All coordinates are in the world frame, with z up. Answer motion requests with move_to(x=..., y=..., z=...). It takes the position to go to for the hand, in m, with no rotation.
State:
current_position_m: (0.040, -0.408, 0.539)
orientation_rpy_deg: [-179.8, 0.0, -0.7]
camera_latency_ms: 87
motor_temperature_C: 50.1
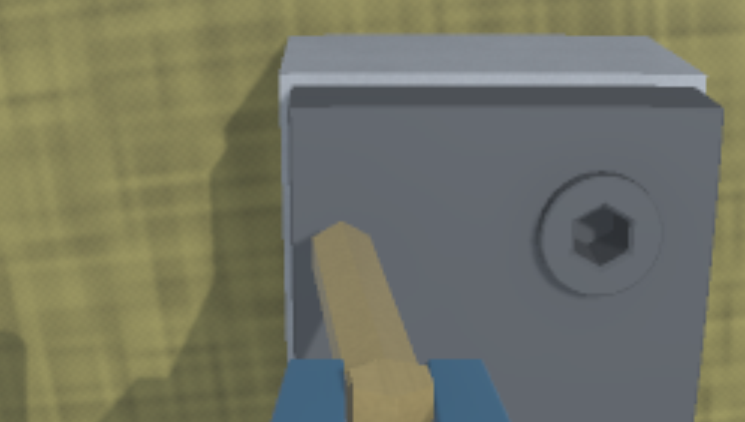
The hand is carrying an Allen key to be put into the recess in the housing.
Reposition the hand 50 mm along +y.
move_to(x=0.040, y=-0.358, z=0.539)
